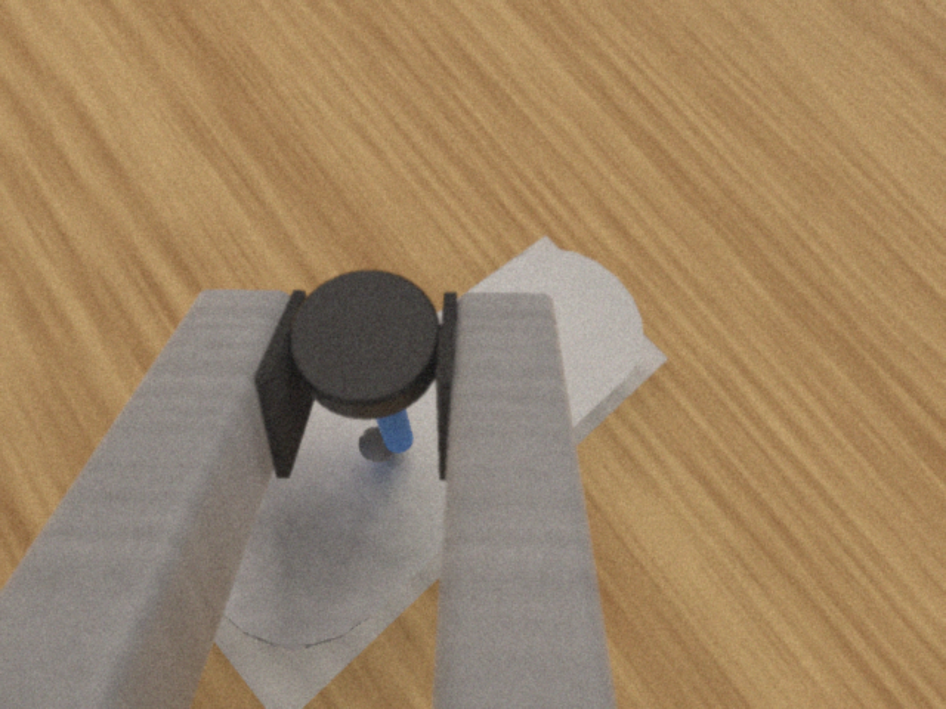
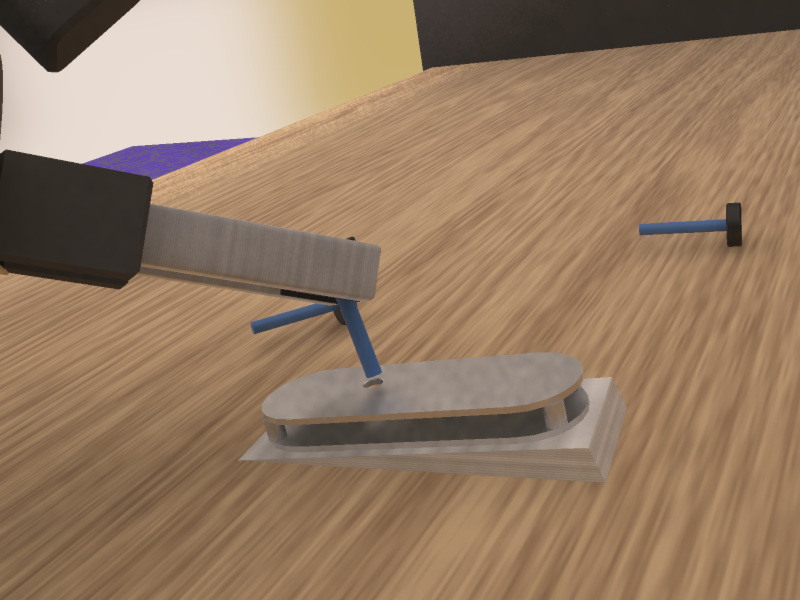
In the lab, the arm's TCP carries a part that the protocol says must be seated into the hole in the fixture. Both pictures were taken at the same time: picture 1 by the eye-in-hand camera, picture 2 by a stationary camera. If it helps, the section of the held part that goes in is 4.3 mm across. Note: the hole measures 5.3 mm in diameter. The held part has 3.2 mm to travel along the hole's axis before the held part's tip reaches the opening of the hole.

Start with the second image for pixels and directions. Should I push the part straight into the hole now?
Not yet. Tilt the part's tail end 5 deg to the right and 13 deg toward the viewer, pivoting on its leading end. Shift the part 0.9 mm to the left and 2.7 mm away from the viewer. Then guide it straight in.
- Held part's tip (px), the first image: (399, 439)
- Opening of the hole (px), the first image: (377, 444)
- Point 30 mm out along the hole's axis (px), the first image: (407, 361)
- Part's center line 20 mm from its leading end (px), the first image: (382, 388)
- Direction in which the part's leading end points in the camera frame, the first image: [0.00, 0.42, 0.91]
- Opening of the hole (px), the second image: (373, 383)
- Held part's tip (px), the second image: (374, 374)
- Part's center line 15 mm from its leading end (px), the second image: (353, 320)
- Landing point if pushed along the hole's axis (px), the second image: (377, 385)
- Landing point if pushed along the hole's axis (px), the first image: (396, 445)
